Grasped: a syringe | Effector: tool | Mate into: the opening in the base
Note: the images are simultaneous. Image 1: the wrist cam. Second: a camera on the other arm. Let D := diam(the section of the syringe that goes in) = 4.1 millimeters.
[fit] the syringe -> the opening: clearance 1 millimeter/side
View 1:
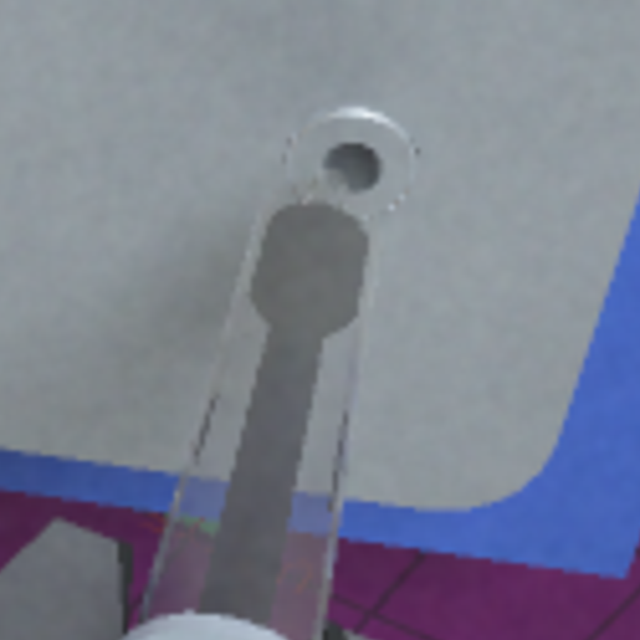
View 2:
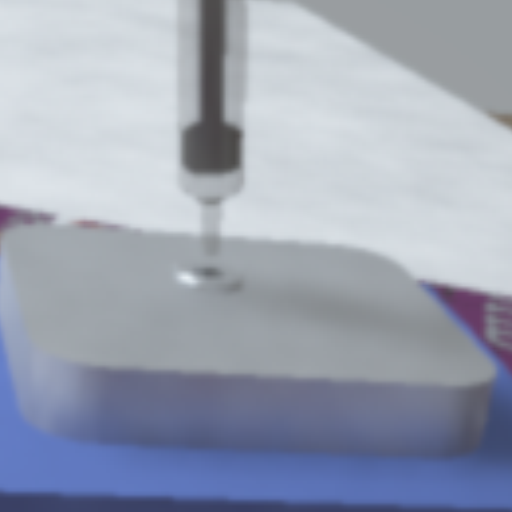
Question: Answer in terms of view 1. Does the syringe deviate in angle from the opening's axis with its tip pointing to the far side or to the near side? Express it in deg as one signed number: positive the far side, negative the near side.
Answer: 11

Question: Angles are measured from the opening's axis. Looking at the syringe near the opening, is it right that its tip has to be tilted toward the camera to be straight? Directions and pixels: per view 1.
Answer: Yes

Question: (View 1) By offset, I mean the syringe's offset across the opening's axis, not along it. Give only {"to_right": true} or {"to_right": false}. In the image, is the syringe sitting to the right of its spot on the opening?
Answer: {"to_right": false}

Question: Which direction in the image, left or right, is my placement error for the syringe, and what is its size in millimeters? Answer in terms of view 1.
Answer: Left, 2.1 mm

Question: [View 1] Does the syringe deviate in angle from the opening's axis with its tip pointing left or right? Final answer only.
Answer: right

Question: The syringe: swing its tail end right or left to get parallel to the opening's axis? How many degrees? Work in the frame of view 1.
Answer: right, 5 deg

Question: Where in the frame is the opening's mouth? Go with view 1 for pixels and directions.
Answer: (351,168)

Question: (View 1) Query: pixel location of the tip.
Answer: (329,183)

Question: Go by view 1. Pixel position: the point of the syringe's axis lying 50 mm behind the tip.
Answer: (273,436)

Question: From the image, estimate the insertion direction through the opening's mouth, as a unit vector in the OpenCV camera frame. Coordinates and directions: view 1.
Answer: [0.04, -0.56, 0.83]

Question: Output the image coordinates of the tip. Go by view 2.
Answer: (210,251)

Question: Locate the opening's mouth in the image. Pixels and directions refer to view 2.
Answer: (209,272)

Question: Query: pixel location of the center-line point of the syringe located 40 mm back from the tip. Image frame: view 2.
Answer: (211,37)

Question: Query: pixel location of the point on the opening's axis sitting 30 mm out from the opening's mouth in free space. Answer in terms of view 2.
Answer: (232,111)

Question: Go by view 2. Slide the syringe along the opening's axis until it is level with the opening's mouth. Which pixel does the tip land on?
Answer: (207,276)

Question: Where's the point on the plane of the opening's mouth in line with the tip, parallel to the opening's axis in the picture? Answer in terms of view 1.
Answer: (328,157)

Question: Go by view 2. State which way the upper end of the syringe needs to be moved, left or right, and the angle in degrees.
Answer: Right, 7 degrees

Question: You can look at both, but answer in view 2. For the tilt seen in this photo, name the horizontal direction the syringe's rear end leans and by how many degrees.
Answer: Left, 7°
